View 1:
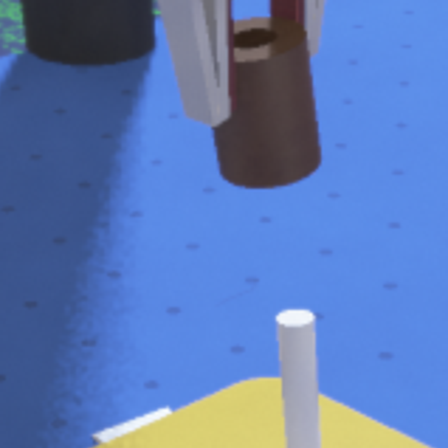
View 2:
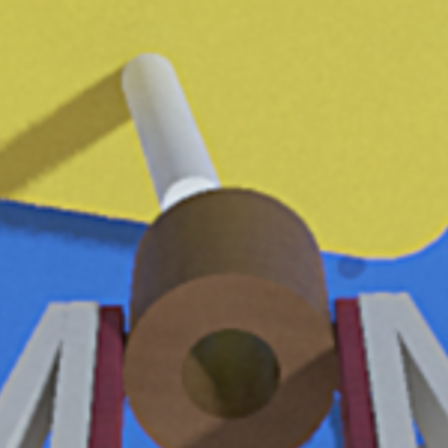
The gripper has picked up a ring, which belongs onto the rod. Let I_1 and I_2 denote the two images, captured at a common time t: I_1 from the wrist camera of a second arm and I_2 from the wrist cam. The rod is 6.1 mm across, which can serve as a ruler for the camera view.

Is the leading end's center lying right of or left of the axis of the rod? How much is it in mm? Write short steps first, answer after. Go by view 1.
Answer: Leading end at (270, 165), rod at (295, 317)
Gap along the axis ≈ 24.6 mm
Pushed straight on, it lands at (281, 314)
Its miss has a component of 13.7 px left
Scale that way ≈ 6.13 px/mm
Offset = 13.7 / 6.13 = 2.2 mm
Final answer: left, 2.2 mm
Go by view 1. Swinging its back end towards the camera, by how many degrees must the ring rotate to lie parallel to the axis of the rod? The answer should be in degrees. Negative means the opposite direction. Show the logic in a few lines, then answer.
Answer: Leading end at (270, 165)
10 mm back along its center line: (261, 102)
If it were straight, that would be at (266, 99)
The difference has a component of 2.2 px closer to the camera
At about 2.13 px/mm, that's 2.2 / 2.13 = 1.0 mm
Its back end leans asin(1.0 / 10) = 6° that way, so its leading end points farther from the camera
Final answer: -6
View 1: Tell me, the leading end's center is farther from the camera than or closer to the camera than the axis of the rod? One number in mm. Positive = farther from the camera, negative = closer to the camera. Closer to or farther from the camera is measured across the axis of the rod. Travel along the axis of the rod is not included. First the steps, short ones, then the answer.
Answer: View 1: leading end at (270, 165), rod at (295, 317)
View 2: leading end at (228, 276), rod at (194, 208)
Let g be the gap along the axis, d the offset away from view 1's camera, and s the offset to the right in view 1
s ≈ -2.2 mm
In view 1 it looks 22.9 mm out along the axis: 0.91 g + 0.42 d = 22.9
In view 2 it looks 0.7 mm across the axis (right is positive): 0.94 d + 0.33 s = 0.7
Solving: g = 24.5 mm, d = 1.5 mm
Final answer: +1.5
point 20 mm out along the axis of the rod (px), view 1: (287, 197)
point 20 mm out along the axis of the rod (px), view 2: (222, 286)
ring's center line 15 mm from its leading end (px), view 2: (230, 350)
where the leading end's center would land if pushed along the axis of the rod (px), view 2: (193, 180)
